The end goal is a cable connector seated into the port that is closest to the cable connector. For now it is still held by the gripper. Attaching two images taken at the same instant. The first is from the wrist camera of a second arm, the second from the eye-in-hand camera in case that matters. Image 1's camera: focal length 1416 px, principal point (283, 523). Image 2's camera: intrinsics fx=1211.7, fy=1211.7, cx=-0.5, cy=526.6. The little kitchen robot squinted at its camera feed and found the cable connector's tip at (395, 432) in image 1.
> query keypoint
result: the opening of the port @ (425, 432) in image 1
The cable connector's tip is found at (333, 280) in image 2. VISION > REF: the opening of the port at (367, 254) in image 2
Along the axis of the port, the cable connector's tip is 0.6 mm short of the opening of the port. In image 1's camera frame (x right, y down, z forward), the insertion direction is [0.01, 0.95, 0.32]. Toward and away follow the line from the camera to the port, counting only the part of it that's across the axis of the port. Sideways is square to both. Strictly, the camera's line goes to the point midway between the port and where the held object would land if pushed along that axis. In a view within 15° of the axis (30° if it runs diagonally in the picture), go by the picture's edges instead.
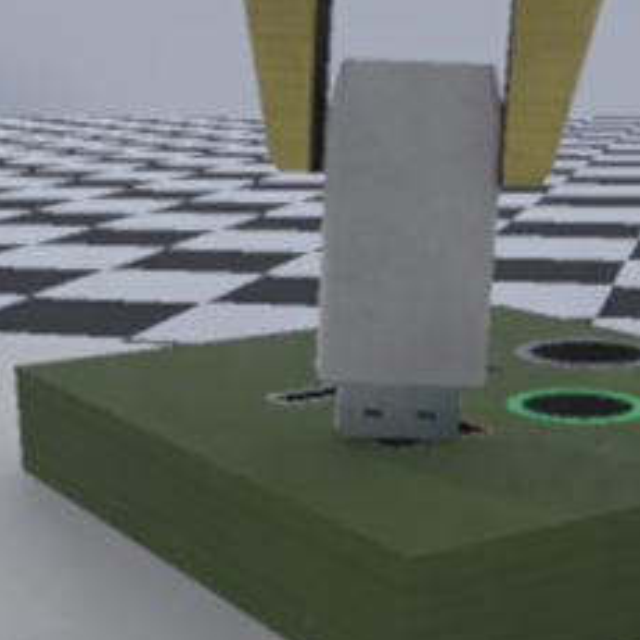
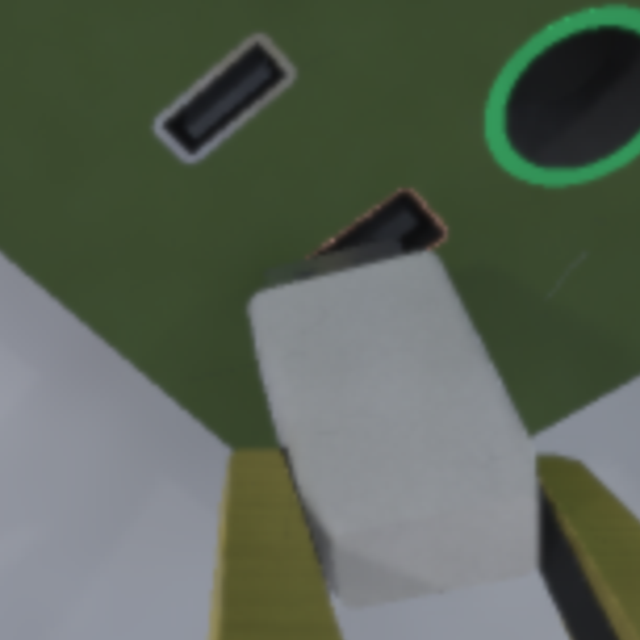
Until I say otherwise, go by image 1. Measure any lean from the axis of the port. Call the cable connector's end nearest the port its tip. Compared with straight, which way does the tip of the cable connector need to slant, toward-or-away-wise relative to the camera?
Away from the camera

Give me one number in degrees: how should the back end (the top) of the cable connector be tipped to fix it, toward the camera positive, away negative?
+2°

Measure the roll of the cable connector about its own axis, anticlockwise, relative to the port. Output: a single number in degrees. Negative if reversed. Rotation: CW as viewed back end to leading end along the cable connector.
-29

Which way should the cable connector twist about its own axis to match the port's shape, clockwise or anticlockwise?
anticlockwise

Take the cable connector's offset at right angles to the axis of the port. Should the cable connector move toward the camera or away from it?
away

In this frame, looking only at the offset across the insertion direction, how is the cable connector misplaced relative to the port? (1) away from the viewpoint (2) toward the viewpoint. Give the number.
2

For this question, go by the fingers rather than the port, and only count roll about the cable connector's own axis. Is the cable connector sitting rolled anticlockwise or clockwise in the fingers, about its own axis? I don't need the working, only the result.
anticlockwise

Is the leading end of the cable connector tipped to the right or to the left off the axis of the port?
left

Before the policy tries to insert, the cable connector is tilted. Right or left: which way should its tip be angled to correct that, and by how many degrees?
Right, 3 degrees
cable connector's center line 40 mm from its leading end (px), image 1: (415, 96)
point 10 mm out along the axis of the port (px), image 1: (426, 353)
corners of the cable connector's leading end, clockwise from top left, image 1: (334, 424), (449, 427), (458, 441), (338, 438)
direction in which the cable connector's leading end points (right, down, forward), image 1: [-0.03, 0.96, 0.29]
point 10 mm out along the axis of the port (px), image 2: (383, 307)
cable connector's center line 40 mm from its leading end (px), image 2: (424, 525)
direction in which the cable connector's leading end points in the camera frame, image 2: [0.00, -0.68, 0.73]
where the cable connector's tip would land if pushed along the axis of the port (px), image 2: (332, 277)
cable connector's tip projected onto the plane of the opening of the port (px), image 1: (395, 437)
